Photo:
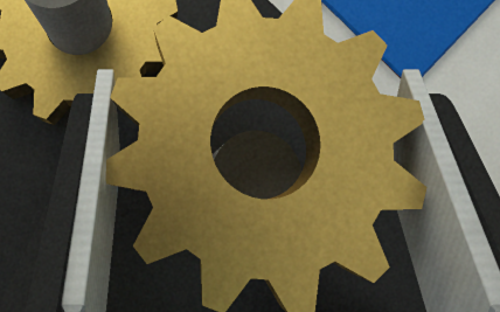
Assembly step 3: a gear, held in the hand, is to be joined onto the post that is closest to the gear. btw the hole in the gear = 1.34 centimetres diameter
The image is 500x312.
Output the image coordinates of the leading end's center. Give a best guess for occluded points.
(257, 148)
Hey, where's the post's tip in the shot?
(257, 177)
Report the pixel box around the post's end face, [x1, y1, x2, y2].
[211, 130, 302, 225]
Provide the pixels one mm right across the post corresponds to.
7.1
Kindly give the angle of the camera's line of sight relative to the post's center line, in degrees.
7.6
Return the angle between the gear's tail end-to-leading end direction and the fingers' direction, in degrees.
51.6
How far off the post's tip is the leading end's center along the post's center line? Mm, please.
Can't tell exactly from nearly end-on: probably 0 to 10 mm. A side view would help.
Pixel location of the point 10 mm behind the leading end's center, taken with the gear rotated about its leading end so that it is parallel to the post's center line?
(267, 142)
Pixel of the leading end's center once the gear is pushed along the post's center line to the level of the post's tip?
(253, 150)
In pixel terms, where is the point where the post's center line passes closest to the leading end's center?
(261, 176)
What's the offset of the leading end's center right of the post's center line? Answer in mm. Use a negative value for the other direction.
0
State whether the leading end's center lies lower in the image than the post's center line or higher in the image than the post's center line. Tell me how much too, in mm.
4 mm higher
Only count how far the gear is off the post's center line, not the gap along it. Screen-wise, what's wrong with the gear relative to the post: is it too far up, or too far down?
It's too far up on the screen.
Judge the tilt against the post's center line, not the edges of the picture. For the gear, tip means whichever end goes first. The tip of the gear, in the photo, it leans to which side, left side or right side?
right
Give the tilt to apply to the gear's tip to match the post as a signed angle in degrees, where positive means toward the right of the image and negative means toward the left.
-2.3°
